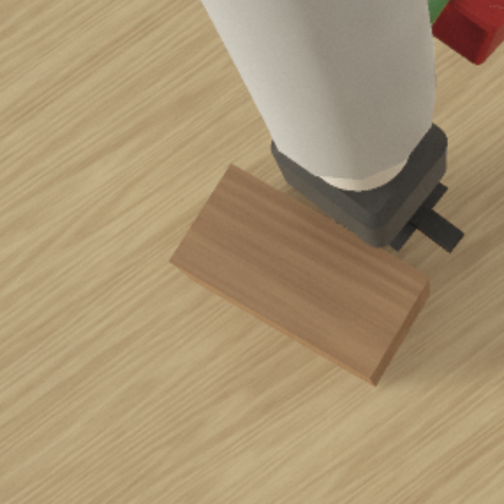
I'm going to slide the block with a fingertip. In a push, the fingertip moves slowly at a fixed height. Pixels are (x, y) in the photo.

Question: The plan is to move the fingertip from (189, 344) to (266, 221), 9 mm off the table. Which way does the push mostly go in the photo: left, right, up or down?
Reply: up

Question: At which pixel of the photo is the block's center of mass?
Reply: (305, 279)

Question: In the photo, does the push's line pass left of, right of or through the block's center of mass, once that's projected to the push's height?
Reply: Left of it

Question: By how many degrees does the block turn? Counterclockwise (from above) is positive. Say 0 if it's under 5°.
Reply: -46
